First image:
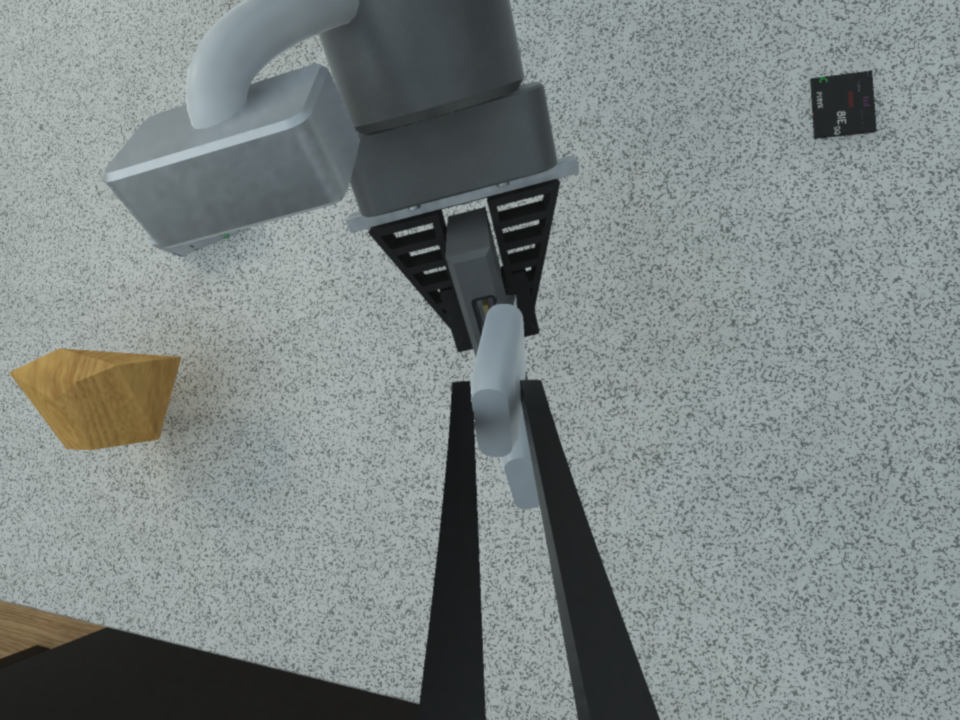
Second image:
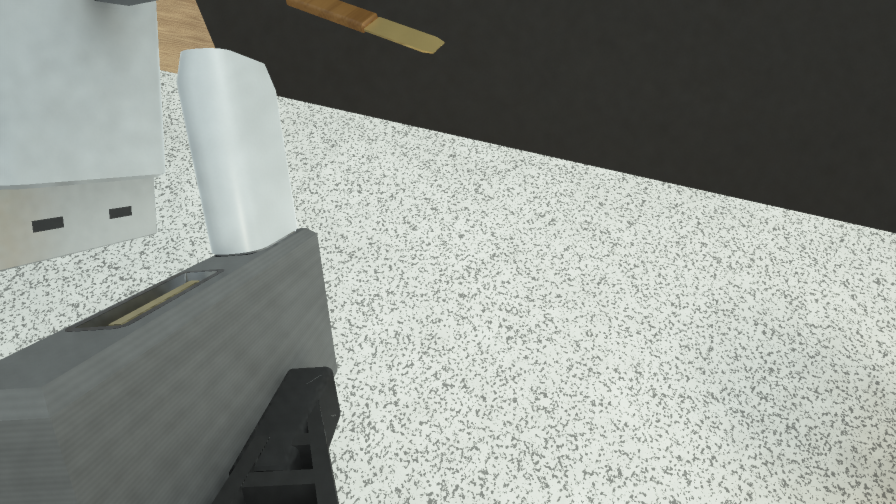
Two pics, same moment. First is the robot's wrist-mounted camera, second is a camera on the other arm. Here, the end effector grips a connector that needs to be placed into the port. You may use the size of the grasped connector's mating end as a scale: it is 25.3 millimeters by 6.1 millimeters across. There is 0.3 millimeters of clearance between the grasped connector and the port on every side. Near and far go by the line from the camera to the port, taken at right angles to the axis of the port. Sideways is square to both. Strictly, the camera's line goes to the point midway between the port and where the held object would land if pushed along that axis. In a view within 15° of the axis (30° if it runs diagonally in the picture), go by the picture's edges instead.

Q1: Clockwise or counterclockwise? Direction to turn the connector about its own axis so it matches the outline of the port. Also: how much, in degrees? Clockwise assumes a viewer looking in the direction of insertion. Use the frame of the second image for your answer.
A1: counterclockwise, 8°
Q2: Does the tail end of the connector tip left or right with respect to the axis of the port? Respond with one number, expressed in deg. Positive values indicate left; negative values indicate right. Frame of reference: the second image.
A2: -8
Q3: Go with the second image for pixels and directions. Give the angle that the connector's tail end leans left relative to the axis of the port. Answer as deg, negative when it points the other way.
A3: -8
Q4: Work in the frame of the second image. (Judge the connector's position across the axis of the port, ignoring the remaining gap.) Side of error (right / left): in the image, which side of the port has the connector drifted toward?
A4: Left
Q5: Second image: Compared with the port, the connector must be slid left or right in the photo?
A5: Right
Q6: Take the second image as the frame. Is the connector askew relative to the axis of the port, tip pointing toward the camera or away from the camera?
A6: away
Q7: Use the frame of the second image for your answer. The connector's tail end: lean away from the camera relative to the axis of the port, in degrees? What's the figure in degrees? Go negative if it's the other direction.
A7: -6
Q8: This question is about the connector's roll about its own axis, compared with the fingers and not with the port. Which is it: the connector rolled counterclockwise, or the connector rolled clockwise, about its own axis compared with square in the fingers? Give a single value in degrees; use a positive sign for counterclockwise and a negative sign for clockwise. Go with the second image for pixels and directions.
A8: 5
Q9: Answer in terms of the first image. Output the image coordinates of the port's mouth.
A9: [491, 329]
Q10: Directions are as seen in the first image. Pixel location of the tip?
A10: [509, 326]
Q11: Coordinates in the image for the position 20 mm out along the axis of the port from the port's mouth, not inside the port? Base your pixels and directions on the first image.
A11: [494, 358]
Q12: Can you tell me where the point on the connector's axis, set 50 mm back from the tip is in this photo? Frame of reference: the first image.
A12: [493, 420]
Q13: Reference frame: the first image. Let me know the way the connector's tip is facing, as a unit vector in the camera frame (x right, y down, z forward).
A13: [0.14, -0.58, 0.80]
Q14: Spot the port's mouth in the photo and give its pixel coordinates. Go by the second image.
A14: [158, 294]
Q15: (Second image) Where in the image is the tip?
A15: [72, 247]
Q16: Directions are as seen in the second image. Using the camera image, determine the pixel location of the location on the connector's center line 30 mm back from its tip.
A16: [48, 25]
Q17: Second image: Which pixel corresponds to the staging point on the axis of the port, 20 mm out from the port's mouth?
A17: [128, 170]
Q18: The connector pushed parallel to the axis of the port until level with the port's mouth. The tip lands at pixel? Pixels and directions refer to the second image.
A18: [90, 309]
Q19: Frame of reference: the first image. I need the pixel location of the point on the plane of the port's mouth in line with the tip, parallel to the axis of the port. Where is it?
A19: [507, 313]
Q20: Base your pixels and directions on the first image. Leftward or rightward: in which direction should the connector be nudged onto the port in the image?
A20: Leftward
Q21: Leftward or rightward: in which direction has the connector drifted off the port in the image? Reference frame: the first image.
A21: Rightward
